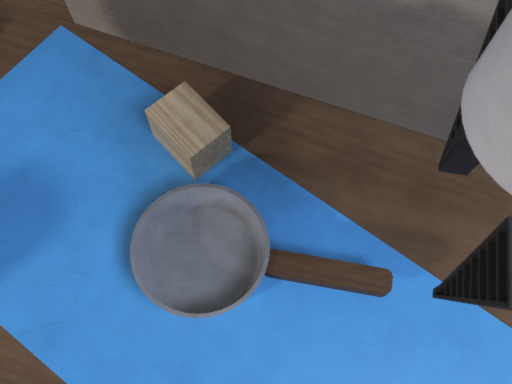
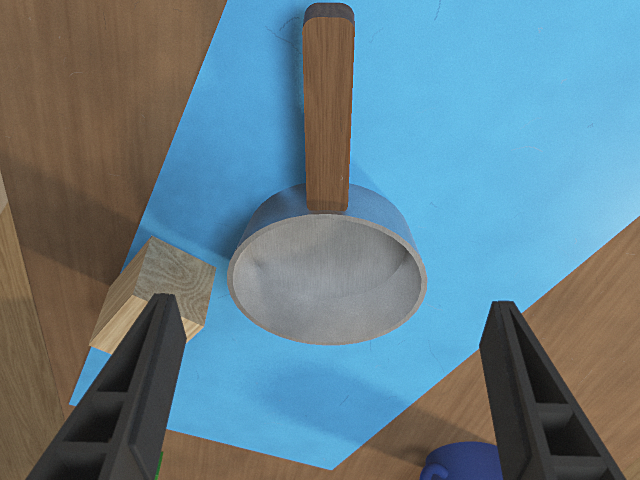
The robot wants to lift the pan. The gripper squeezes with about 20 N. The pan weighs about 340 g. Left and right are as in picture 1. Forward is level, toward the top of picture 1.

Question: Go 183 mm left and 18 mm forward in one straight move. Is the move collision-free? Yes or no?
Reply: Yes
